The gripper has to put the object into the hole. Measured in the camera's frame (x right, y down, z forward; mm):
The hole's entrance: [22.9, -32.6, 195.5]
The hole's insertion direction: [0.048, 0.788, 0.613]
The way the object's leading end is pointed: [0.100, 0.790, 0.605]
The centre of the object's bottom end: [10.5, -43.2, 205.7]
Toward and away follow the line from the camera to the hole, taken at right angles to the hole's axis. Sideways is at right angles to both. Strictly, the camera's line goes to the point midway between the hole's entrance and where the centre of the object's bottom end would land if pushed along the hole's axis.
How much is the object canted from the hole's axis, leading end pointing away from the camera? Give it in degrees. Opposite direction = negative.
-0.3

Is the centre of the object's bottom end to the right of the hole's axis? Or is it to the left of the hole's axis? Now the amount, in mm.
Left, 13 mm

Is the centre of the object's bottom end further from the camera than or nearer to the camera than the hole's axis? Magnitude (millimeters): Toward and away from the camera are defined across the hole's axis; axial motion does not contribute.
Further, 14 mm

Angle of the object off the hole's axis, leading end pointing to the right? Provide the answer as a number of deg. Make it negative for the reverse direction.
3.0
